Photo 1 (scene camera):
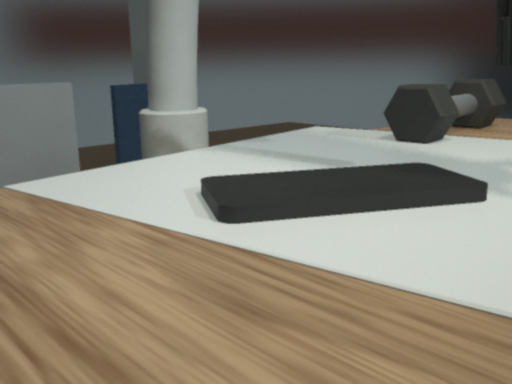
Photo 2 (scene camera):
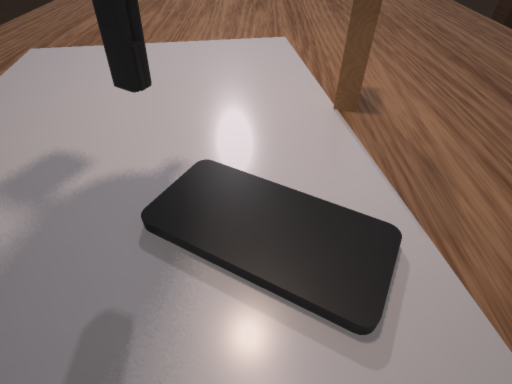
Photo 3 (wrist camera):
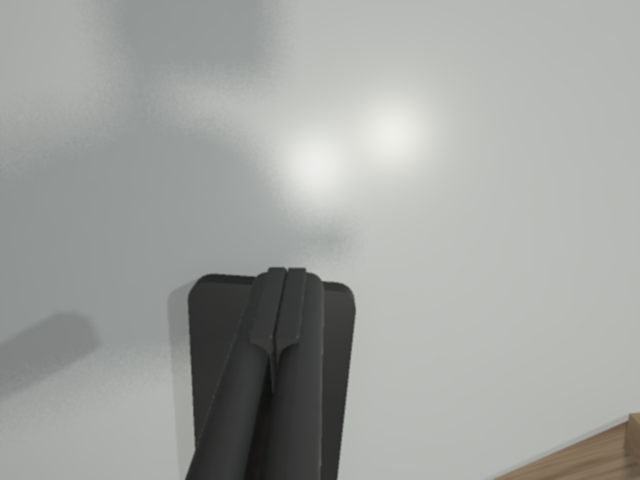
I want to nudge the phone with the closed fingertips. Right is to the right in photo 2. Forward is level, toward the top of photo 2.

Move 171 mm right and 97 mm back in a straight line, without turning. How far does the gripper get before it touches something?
All the way
